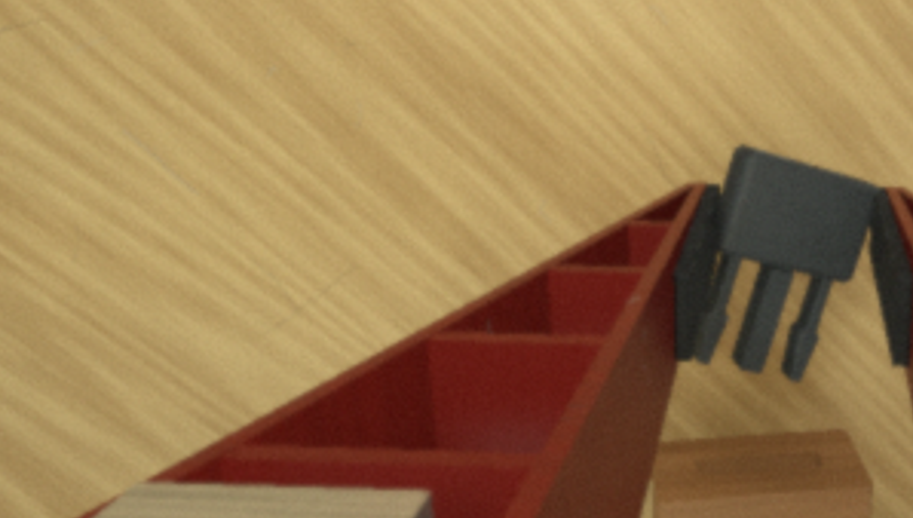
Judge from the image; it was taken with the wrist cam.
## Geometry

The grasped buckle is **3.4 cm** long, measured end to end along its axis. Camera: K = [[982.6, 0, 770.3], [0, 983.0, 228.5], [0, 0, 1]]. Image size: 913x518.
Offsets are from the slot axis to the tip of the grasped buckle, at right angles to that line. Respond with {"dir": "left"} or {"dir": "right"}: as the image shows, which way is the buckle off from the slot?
{"dir": "left"}

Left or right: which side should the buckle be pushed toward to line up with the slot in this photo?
right

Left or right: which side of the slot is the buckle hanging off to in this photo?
left

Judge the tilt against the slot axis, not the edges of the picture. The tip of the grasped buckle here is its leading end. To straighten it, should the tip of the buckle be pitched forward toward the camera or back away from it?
The tip should be pitched back away from the camera.

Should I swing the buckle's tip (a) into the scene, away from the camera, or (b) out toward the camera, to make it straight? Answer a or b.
a

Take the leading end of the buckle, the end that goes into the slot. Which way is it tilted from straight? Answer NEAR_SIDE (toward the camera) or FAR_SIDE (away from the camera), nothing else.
NEAR_SIDE

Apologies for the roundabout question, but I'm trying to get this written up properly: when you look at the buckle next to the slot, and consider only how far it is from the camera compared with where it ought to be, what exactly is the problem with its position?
It's too far from the camera

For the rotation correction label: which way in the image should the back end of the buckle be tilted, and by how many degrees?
Left, 17°

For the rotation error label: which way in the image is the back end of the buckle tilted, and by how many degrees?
Right, 17°

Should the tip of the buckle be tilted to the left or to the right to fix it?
The tip should be tilted to the right.
